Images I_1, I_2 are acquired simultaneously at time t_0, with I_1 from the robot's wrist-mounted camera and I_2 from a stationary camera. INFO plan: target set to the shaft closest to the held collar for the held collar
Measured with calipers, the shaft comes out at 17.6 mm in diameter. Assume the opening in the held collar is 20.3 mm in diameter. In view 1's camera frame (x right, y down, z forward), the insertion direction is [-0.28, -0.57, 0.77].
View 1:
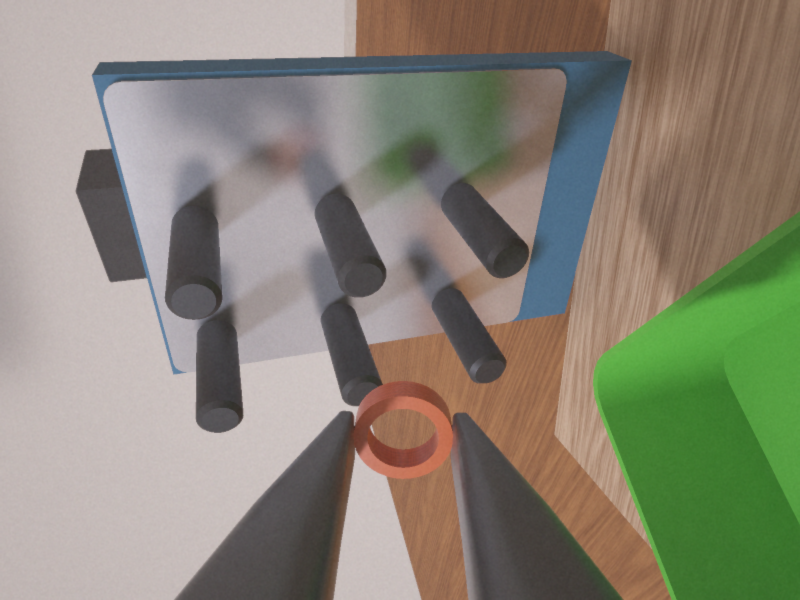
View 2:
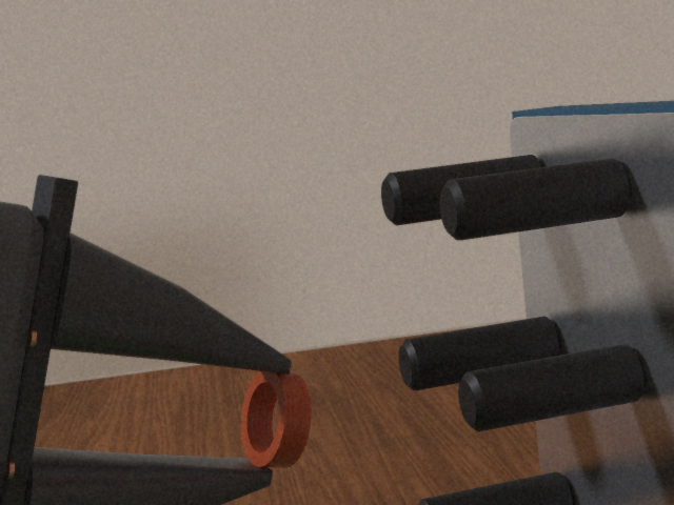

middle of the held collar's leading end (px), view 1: [403, 421]
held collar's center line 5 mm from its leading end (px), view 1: [403, 431]
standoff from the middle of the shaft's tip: 48.9 mm
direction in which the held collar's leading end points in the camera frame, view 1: [0.01, -0.38, 0.92]
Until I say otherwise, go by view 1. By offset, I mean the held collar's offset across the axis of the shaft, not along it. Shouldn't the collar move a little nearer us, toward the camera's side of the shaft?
Yes
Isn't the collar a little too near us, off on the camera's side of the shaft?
No
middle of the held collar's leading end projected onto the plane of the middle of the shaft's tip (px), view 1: [365, 322]
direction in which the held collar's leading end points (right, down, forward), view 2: [0.86, 0.14, 0.49]
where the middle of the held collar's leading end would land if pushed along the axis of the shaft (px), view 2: [444, 391]
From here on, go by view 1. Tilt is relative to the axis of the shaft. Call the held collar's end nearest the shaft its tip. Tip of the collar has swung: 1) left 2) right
2
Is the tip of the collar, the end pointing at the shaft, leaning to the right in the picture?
Yes
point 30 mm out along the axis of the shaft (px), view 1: [386, 333]
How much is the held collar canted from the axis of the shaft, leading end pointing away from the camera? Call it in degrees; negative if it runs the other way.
18
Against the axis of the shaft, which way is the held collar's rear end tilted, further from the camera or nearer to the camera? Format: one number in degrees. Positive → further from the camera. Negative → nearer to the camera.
-18
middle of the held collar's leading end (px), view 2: [288, 419]
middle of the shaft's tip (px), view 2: [467, 402]
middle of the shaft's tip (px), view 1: [363, 280]
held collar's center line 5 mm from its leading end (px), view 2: [273, 418]
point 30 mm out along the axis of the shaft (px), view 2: [368, 421]
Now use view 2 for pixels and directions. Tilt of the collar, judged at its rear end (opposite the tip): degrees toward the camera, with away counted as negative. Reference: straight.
18°
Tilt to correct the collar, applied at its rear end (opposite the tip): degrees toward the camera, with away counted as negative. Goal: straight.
-18°
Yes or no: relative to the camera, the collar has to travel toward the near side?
Yes
